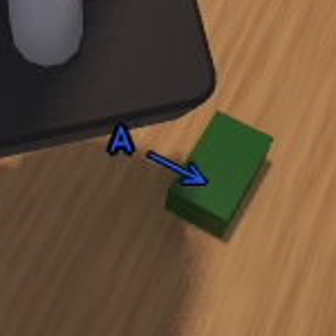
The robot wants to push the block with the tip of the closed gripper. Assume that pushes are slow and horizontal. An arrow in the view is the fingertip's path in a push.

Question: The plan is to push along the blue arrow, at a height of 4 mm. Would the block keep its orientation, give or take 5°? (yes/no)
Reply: no
